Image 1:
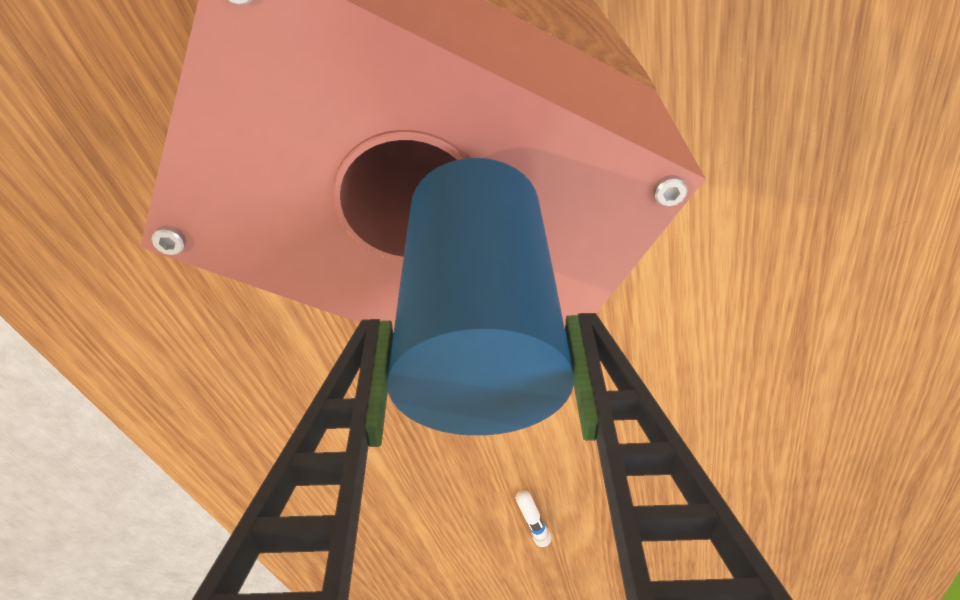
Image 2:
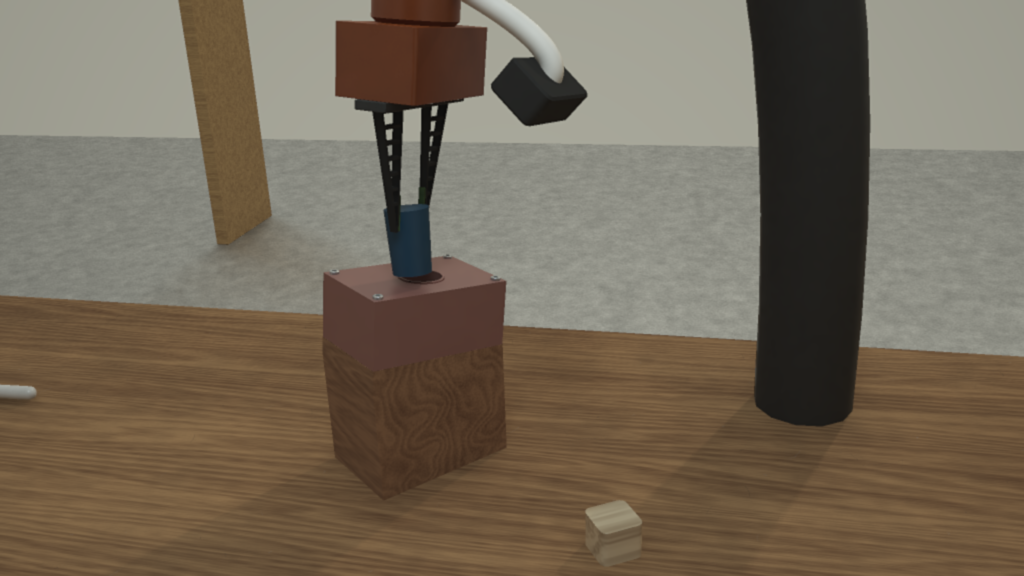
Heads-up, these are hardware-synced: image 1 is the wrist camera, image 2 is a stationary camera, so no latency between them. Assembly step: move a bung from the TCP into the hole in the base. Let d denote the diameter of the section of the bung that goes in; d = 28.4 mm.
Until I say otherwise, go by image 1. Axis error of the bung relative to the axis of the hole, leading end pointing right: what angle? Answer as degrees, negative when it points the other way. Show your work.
Leading end at (475, 210)
30 mm back along its center line: (478, 322)
If it were straight, that would be at (477, 304)
The difference has a component of 3.0 px right
At about 5.76 px/mm, that's 3.0 / 5.76 = 0.5 mm
Its back end leans asin(0.5 / 30) = 1° that way, so its leading end points left
Final answer: -1

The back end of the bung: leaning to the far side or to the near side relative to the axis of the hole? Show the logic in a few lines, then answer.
Leading end at (475, 210)
30 mm back along its center line: (478, 322)
If it were straight, that would be at (477, 304)
The difference has a component of 19.0 px to the far side
At about 4.37 px/mm, that's 19.0 / 4.37 = 4.3 mm
Its back end leans asin(4.3 / 30) = 8° that way, so its leading end points to the near side
Final answer: Far side

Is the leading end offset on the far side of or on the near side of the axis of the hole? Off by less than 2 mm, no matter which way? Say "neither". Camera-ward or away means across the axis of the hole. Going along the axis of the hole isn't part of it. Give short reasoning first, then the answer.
Image 1: leading end at (475, 210), hole at (408, 202)
Image 2: leading end at (412, 272), hole at (421, 275)
Let g be the gap along the axis, d the offset away from image 1's camera, and s the offset to the right in image 1
s ≈ 14.0 mm
In image 1 it looks -0.2 mm out along the axis: 0.53 g + 0.85 d - 0.08 s = -0.2
In image 2 it looks 1.8 mm out along the axis: 0.96 g + 0.17 d - 0.24 s = 1.8
Solving: g = 5.8 mm, d = -2.6 mm
Final answer: Near side

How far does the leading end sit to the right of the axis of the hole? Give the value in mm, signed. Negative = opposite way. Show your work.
Leading end at (475, 210), hole at (408, 202)
Gap along the axis ≈ 5.8 mm
Pushed straight in, it lands at (474, 195)
Its miss has a component of 65.7 px right
Scale that way ≈ 4.7 px/mm
Offset = 65.7 / 4.7 = 14.0 mm
Final answer: 14.0
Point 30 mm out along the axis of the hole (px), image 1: (398, 290)
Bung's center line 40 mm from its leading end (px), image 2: (406, 213)
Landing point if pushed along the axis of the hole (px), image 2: (412, 280)

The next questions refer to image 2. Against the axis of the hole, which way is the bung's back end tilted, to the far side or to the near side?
Far side

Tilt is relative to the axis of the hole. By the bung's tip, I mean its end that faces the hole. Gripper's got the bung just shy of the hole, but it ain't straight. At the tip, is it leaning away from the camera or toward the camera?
Toward
